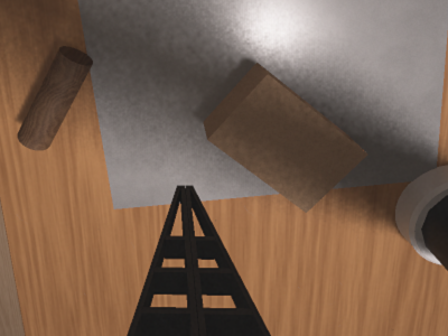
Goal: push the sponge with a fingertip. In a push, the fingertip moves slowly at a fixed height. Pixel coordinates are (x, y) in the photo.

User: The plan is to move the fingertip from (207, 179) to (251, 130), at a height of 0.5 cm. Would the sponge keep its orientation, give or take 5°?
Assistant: No
